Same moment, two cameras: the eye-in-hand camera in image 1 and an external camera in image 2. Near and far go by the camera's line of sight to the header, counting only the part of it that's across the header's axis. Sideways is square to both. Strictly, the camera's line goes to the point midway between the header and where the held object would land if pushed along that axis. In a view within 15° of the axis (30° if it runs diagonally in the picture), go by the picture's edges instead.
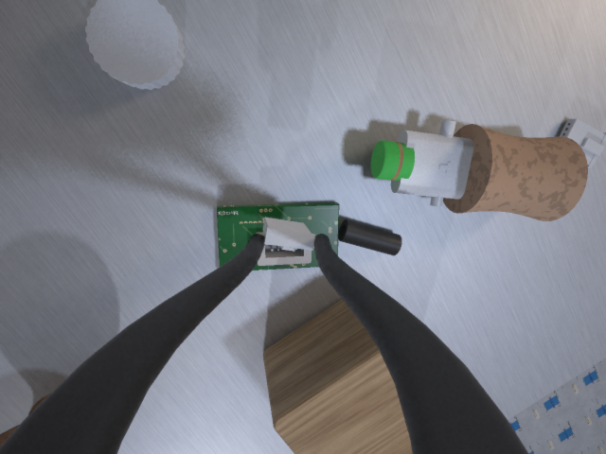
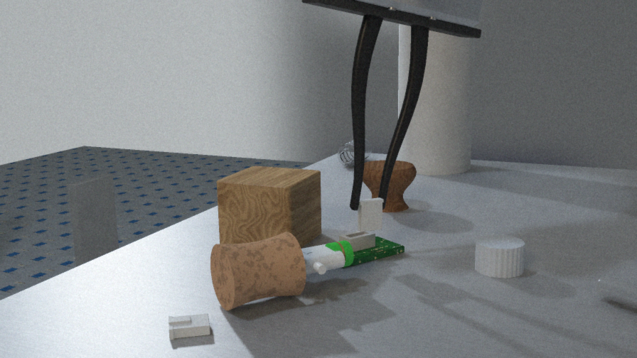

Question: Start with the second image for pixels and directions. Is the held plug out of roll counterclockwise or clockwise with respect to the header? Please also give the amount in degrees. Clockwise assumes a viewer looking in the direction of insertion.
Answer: Clockwise, 10.7°
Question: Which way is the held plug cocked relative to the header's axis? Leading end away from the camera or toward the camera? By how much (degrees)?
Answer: Toward, 0.2°
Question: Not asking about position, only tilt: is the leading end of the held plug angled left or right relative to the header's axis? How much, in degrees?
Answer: Left, 0.6°
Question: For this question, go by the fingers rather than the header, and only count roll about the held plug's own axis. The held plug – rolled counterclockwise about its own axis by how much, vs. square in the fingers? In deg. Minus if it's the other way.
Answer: -10.8
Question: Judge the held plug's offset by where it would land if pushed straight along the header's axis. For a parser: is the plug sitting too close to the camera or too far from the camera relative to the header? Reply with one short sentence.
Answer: It is too close to the camera.
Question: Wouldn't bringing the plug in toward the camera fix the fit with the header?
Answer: No
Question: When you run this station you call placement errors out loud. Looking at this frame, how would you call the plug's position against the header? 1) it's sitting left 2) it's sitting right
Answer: 2
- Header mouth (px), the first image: (284, 250)
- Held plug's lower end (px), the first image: (283, 226)
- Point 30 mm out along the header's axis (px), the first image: (296, 276)
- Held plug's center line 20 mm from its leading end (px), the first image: (290, 239)
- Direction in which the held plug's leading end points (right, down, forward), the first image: [-0.16, -0.23, 0.96]
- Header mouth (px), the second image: (357, 234)
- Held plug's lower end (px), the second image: (369, 229)
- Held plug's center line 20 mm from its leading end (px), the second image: (370, 200)
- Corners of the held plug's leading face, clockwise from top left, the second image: (357, 230), (378, 227), (382, 229), (361, 232)
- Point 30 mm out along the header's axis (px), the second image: (357, 190)
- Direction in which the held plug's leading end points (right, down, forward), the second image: [0.01, 0.98, 0.22]
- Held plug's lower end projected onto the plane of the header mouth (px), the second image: (369, 238)
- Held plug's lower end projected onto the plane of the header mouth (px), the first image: (281, 222)
